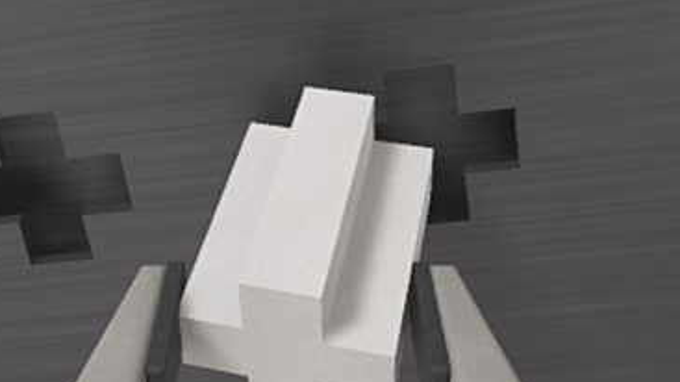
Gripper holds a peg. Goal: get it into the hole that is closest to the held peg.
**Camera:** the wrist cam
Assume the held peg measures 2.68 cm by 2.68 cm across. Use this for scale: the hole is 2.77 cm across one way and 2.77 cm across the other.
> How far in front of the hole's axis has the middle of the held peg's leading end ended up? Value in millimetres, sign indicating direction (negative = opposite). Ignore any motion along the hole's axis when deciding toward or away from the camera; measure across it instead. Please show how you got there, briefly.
Leading end at [340, 159], hole at [427, 148]
Gap along the axis ≈ 7.0 mm
Pushed straight in, it lands at [340, 135]
Its miss has a component of 18.1 px toward the viewer
Scale that way ≈ 5.68 px/mm
Offset = 18.1 / 5.68 = 3.2 mm
=> 3.2
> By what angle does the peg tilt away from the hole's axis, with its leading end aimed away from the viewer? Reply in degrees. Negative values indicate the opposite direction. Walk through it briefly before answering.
Leading end at [340, 159]
30 mm back along its center line: [292, 331]
If it were straight, that would be at [340, 290]
The difference has a component of 47.0 px away from the viewer
At about 6.69 px/mm, that's 47.0 / 6.69 = 7.0 mm
Its rear end leans asin(7.0 / 30) = 13° that way, so its leading end points toward the viewer
=> -13
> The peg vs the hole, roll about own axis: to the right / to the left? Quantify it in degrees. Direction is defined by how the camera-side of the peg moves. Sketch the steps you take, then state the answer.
Across its leading end, its midline runs from [253, 146] to [431, 173]
Matched to the hole, that would run from [255, 156] to [430, 163]
So it's rolled about 9° to the right
=> 9° right
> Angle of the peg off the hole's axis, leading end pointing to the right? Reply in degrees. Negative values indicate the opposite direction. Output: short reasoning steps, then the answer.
Leading end at [340, 159]
30 mm back along its center line: [292, 331]
If it were straight, that would be at [340, 290]
The difference has a component of 53.7 px to the left
At about 8.16 px/mm, that's 53.7 / 8.16 = 6.6 mm
Its rear end leans asin(6.6 / 30) = 13° that way, so its leading end points to the right
=> 13
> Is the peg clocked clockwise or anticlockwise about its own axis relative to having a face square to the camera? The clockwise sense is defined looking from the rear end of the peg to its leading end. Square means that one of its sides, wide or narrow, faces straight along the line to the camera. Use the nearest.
anticlockwise
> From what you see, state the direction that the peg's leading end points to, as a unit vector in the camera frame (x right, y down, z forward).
[0.23, -0.58, 0.78]
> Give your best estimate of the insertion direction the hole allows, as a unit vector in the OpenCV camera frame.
[0.04, -0.37, 0.93]
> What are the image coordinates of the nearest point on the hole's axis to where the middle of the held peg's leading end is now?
[431, 172]
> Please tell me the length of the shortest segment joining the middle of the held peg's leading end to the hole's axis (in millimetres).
13.5
